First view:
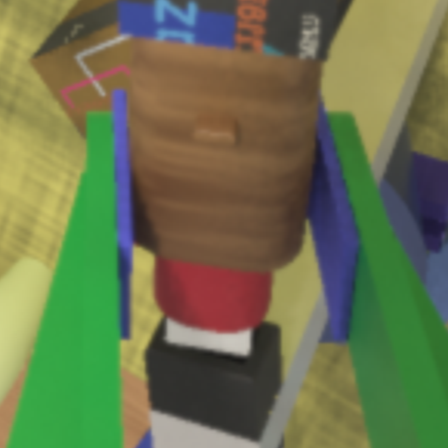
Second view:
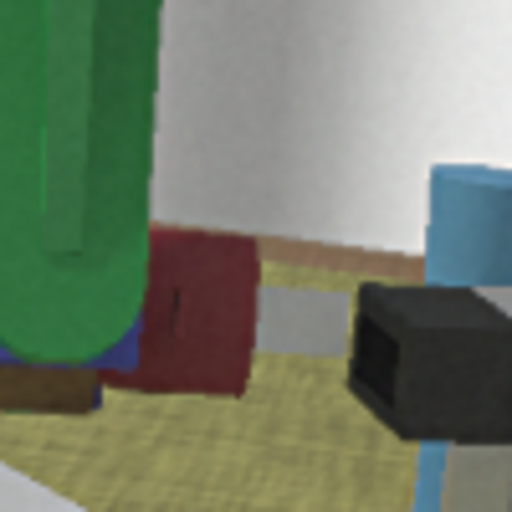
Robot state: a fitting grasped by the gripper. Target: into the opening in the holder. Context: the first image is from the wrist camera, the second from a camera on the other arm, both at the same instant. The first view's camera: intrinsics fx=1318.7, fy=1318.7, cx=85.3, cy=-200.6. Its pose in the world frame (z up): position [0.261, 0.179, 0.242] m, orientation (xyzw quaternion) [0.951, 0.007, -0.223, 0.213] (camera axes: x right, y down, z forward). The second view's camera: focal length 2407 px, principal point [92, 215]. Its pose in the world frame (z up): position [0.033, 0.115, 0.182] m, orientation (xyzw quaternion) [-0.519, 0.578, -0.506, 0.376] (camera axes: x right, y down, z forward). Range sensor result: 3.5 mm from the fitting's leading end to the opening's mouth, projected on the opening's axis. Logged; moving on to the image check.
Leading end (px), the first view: [209, 331]
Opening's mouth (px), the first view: [211, 335]
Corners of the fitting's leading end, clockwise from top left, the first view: [173, 309], [250, 321], [246, 355], [168, 341]
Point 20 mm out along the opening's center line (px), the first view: [200, 205]
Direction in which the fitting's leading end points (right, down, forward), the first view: [0.00, 0.89, 0.46]
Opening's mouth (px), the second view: [376, 359]
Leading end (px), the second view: [335, 324]
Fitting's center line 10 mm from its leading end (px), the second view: [214, 314]
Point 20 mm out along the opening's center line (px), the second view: [138, 351]
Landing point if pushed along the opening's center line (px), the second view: [376, 325]
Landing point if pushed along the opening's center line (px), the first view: [211, 354]
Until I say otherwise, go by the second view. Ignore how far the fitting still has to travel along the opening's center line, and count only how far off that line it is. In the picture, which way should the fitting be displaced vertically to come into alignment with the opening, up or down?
Down
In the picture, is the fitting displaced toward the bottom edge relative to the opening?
No
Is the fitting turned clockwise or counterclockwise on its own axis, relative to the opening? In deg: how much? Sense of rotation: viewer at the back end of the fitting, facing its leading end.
Counterclockwise, 14°
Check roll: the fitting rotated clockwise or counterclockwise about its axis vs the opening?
Counterclockwise
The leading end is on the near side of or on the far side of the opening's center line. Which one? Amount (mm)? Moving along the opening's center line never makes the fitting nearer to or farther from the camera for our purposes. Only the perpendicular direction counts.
Far side, 0.2 mm
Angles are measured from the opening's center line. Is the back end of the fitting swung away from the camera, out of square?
Yes
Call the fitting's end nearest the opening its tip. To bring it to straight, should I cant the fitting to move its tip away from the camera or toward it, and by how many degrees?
Tip away from the camera, 7°
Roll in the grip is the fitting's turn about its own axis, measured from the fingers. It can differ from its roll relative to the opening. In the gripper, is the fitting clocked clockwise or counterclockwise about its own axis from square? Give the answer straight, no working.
Clockwise
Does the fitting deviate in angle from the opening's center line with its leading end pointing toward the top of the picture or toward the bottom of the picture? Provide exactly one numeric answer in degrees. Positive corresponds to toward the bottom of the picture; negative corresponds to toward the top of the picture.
3
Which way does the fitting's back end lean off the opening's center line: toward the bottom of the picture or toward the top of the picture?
Up
